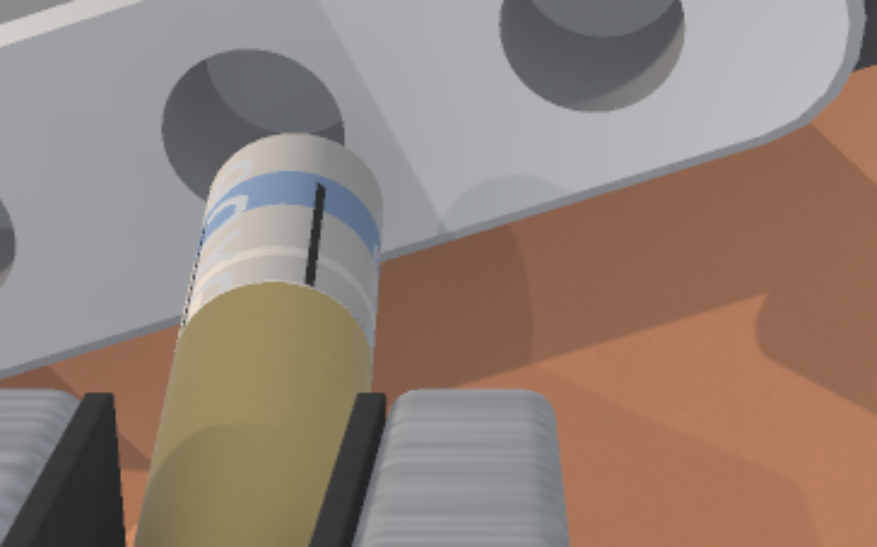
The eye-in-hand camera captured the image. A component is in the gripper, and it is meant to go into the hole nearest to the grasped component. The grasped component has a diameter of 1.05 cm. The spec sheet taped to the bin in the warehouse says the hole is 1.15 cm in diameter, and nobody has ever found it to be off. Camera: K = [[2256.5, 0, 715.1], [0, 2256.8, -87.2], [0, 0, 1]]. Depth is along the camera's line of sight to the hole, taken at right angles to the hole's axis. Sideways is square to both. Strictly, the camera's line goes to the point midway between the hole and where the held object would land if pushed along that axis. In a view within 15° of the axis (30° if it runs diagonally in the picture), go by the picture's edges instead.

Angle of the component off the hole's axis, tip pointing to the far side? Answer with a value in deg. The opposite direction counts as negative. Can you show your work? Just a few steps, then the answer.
If it were straight, the component would be seen about 28° from end-on
It's seen about 30° from end-on
Its back end leans 30 - 28 = 2° to the far side, so its tip points to the near side
Answer: -2

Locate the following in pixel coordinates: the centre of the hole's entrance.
(253, 134)

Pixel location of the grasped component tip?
(296, 207)

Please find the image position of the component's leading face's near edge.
(327, 138)

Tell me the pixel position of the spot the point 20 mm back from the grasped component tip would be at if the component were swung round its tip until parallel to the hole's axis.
(228, 375)

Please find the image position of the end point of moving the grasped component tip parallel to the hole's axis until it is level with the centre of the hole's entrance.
(313, 166)

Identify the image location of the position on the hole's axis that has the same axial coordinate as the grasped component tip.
(234, 174)
